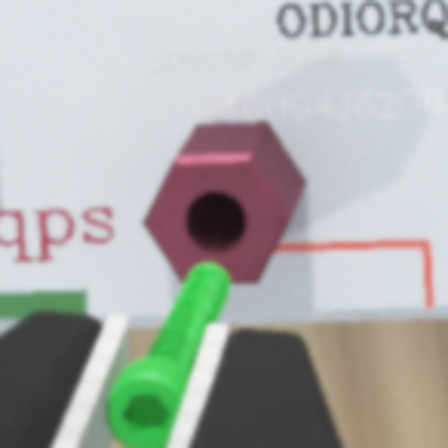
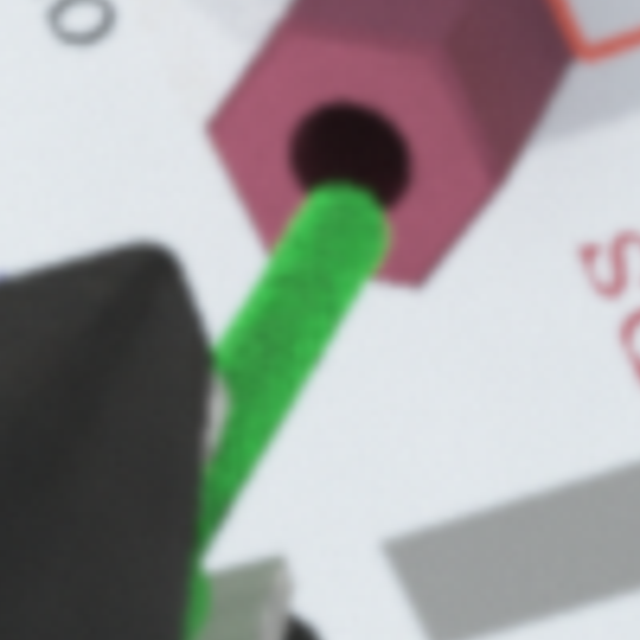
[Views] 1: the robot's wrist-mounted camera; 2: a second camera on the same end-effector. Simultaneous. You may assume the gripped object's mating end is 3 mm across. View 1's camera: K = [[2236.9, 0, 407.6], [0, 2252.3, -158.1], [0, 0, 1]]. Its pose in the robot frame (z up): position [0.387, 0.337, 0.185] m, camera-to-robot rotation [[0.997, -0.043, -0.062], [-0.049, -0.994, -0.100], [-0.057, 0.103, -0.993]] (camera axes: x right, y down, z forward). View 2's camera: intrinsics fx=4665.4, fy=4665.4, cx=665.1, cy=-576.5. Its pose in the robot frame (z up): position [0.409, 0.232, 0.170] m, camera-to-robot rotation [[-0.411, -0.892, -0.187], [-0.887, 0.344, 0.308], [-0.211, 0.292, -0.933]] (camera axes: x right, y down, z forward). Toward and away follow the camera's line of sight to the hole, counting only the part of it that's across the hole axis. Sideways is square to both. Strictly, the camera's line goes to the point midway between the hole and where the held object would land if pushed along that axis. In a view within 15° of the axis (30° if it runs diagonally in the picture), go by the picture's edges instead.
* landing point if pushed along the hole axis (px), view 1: (223, 253)
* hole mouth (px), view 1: (216, 221)
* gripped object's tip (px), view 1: (208, 284)
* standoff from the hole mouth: 7 mm
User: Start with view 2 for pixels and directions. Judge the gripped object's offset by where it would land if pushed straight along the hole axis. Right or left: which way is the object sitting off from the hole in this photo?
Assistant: right
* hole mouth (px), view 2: (350, 160)
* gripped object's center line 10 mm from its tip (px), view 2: (250, 383)
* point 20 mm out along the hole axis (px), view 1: (168, 313)
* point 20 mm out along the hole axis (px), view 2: (159, 467)
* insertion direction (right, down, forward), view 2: [0.21, -0.29, 0.93]
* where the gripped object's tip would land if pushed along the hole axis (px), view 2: (404, 129)
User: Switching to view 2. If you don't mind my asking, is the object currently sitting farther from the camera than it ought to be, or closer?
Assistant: closer
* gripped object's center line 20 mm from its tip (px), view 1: (157, 391)
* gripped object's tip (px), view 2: (344, 228)
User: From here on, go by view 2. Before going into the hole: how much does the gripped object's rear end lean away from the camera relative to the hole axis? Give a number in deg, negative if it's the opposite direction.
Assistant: 0
